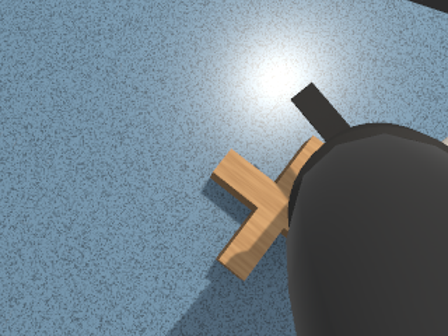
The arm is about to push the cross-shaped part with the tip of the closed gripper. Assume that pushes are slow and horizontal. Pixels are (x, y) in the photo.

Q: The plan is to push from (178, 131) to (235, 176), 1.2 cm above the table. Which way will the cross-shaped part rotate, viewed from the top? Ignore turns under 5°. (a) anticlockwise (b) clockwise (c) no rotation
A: c
